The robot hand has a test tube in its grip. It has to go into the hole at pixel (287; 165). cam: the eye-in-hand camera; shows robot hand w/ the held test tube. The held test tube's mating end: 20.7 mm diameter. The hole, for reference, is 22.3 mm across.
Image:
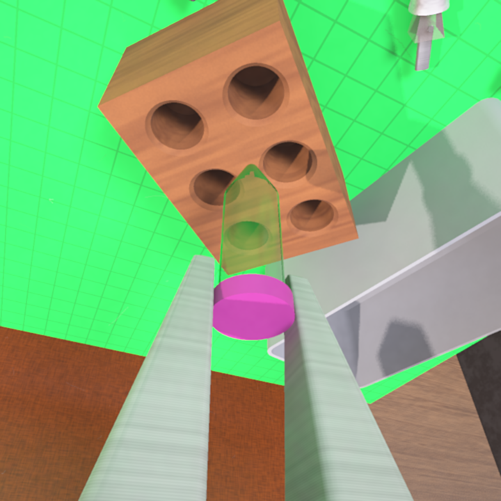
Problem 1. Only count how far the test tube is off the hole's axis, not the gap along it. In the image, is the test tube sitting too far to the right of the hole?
No

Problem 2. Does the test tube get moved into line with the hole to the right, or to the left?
right

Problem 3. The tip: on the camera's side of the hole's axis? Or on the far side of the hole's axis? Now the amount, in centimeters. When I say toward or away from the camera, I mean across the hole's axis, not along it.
1.13 cm to the camera's side

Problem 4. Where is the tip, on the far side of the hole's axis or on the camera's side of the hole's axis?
Camera's side

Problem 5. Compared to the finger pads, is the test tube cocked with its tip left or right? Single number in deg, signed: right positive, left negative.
0

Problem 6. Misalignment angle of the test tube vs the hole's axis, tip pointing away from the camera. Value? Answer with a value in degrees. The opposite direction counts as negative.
0
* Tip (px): (251, 169)
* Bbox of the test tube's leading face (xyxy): [245, 163, 257, 174]
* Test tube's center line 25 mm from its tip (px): (251, 210)
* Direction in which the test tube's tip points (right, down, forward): [0.00, -0.74, 0.67]
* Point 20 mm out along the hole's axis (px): (290, 194)
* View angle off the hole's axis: 37 deg
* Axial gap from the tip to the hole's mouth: 1.61 cm
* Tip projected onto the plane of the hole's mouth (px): (251, 146)
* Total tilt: 0 deg
